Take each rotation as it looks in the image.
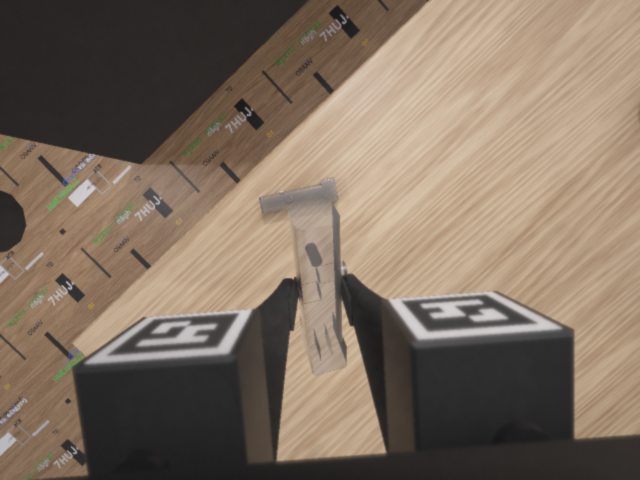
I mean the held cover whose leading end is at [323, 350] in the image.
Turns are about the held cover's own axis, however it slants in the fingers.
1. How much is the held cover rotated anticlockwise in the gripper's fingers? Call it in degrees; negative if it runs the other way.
12.5
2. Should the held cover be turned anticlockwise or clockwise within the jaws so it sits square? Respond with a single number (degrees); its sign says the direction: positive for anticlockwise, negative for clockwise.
-12.5
